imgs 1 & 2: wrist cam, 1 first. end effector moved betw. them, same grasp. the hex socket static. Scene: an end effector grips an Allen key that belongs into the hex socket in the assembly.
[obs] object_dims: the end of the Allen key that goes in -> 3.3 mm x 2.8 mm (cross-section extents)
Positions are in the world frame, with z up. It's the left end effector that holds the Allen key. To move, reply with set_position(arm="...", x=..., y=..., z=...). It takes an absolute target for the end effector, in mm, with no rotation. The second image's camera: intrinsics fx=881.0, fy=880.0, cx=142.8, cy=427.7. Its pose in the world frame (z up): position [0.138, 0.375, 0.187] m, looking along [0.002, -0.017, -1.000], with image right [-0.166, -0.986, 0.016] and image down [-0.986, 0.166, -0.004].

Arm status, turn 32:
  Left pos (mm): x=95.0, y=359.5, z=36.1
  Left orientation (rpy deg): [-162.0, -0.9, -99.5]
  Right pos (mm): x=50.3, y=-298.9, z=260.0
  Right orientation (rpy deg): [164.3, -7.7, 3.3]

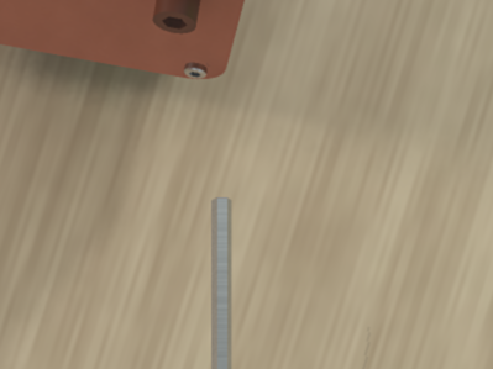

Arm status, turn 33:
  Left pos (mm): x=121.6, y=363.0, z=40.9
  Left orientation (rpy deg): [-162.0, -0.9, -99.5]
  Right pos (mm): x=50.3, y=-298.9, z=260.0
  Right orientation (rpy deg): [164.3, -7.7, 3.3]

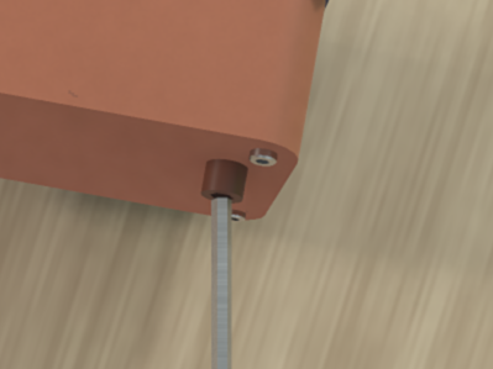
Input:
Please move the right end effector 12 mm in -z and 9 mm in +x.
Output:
set_position(arm="right", x=59.3, y=-298.9, z=248.0)
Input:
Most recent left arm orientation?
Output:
[-162.0, -0.9, -99.5]
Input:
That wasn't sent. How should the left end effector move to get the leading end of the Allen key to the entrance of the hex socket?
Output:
set_position(arm="left", x=122.0, y=362.9, z=40.9)
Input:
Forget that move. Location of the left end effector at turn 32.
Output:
x=95.0, y=359.5, z=36.1
